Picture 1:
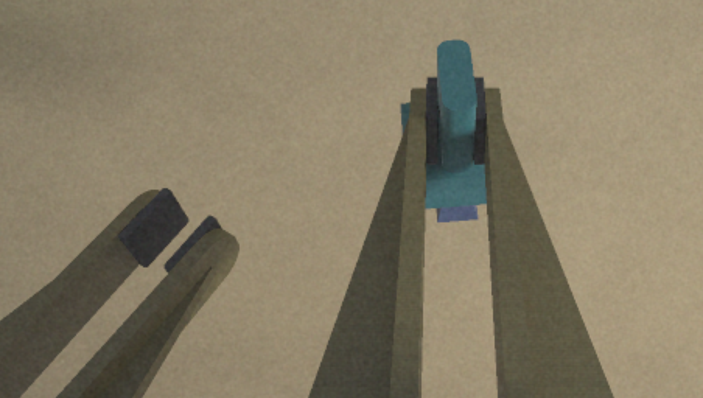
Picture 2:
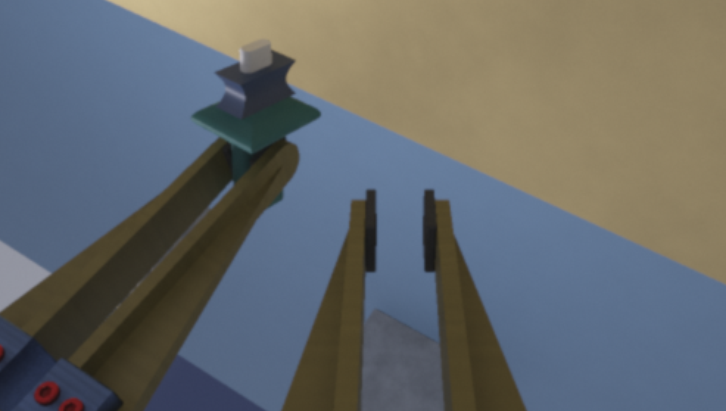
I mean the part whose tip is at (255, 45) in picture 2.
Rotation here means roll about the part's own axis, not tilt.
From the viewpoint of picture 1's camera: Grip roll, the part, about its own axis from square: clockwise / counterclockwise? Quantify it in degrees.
5.0° counterclockwise
